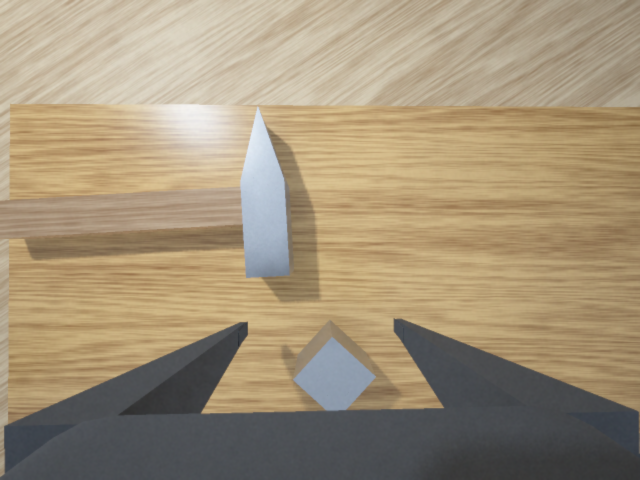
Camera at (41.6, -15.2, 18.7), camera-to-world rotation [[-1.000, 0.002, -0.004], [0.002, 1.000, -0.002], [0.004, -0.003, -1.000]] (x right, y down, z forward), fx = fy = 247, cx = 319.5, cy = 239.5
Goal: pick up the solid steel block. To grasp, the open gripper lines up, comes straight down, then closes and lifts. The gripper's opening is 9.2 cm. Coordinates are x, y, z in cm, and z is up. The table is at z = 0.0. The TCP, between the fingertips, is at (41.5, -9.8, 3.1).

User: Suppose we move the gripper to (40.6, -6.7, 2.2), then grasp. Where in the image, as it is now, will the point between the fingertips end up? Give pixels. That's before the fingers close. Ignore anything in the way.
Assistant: (333, 367)

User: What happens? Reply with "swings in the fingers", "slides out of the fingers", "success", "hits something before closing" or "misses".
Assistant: success
